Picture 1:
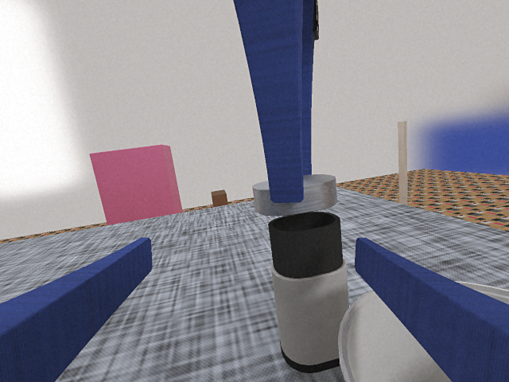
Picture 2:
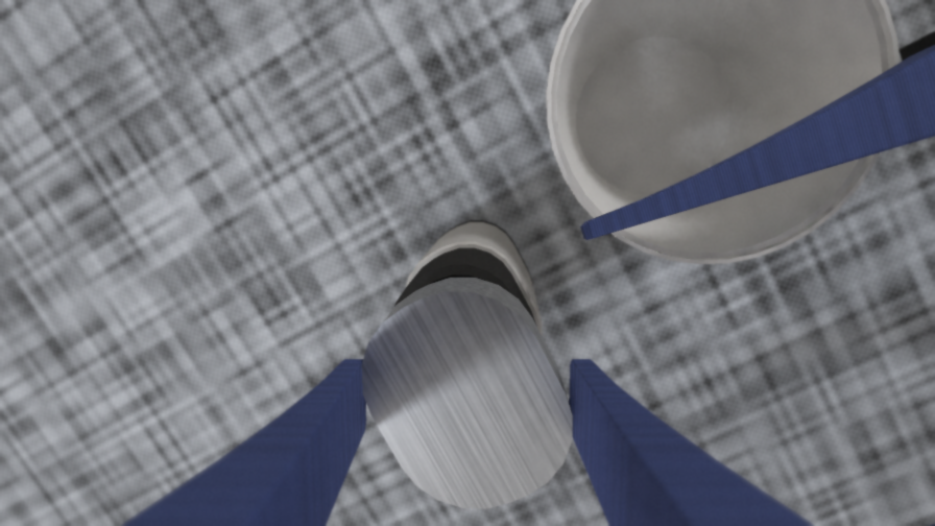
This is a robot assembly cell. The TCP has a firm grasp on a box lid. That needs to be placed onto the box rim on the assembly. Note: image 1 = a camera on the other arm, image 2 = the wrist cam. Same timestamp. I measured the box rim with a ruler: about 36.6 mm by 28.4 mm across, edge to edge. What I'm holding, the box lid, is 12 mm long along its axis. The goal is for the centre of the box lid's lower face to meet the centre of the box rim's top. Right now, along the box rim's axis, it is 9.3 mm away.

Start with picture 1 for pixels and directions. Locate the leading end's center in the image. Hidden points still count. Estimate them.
[295, 204]
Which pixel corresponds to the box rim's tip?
[303, 221]
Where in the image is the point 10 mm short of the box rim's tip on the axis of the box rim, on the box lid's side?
[301, 202]
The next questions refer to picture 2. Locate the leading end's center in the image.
[470, 377]
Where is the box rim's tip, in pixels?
[466, 347]
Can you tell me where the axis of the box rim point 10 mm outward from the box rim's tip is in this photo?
[463, 364]
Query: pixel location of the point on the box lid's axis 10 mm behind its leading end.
[467, 398]
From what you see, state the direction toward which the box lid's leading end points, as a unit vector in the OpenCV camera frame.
[0.07, -0.18, 0.98]
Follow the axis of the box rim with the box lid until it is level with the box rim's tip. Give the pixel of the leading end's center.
[473, 360]
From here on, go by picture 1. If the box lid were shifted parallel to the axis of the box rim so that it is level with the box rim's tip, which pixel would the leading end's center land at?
[297, 222]
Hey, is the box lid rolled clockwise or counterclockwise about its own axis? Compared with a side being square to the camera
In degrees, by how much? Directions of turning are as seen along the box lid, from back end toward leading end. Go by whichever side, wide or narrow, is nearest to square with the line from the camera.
18° counterclockwise
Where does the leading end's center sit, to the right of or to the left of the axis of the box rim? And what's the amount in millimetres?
3.2 mm left
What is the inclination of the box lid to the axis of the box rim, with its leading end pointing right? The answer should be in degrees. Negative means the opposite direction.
0
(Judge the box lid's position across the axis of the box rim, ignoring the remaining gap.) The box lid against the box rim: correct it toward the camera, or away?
away
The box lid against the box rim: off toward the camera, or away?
toward the camera
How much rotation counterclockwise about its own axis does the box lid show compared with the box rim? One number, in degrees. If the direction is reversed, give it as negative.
-1
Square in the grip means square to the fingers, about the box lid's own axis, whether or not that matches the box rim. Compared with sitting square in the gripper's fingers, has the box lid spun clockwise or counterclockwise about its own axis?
Counterclockwise
